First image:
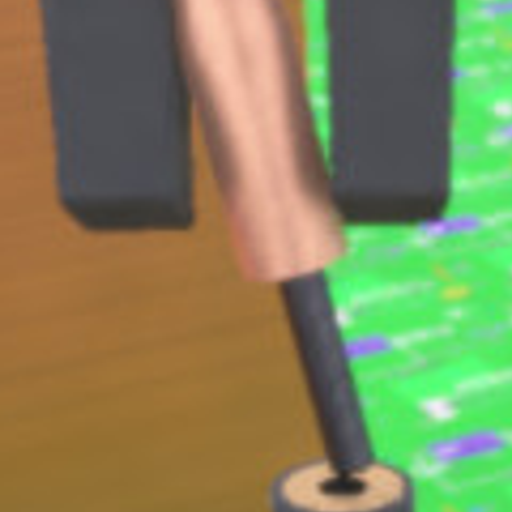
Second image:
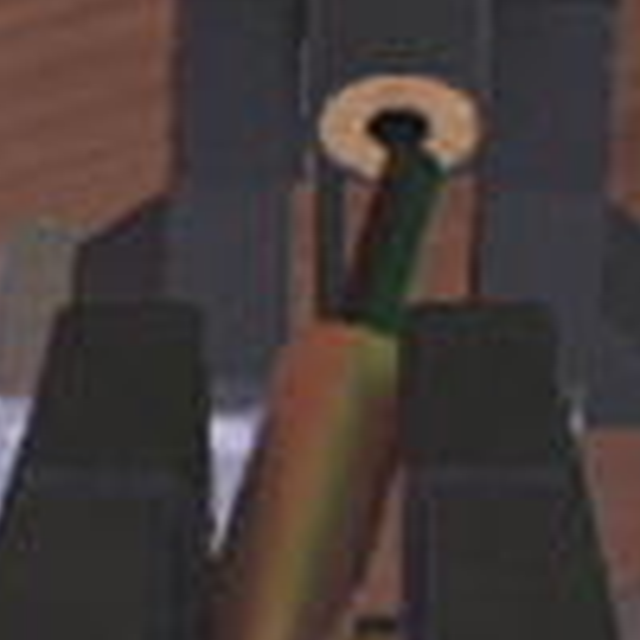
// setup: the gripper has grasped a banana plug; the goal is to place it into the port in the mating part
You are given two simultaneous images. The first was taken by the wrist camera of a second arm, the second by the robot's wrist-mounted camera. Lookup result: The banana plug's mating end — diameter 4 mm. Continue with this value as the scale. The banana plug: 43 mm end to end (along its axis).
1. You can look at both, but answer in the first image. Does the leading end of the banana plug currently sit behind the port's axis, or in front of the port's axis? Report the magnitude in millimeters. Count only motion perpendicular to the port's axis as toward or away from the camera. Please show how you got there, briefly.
The first image: tip at [354, 469], port at [343, 487]
The second image: tip at [414, 159], port at [398, 127]
Let g be the gap along the axis, d the offset away from the first image's camera, and s the offset to the right in the first image
s ≈ 1.0 mm
In the first image it looks 1.4 mm out along the axis: 0.91 g + 0.42 d = 1.4
In the second image it looks 2.0 mm out along the axis: 0.76 g - 0.65 d = 2.0
Solving: g = 1.9 mm, d = -0.8 mm
Answer: 0.8 mm in front
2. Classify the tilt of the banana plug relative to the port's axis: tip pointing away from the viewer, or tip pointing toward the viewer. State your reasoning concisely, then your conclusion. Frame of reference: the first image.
If it were straight, the banana plug would be seen about 66° from end-on
It's seen about 70° from end-on
Its rear end leans 70 - 66 = 4° away from the viewer, so its tip points toward the viewer
Answer: toward
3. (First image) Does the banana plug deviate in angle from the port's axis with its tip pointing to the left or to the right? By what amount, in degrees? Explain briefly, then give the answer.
Tip at [354, 469]
30 mm back along its center line: [254, 108]
If it were straight, that would be at [343, 101]
The difference has a component of 89.8 px to the left
At about 13.32 px/mm, that's 89.8 / 13.32 = 6.7 mm
Its rear end leans asin(6.7 / 30) = 13° that way, so its tip points to the right
Answer: 13° right
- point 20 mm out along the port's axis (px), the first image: [334, 254]
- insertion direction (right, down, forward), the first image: [0.01, 0.85, 0.53]
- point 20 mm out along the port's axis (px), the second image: [400, 381]
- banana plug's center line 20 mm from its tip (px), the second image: [342, 396]
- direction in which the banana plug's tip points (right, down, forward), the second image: [0.21, -0.77, 0.60]
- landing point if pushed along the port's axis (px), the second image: [414, 135]
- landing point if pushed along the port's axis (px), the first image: [355, 490]
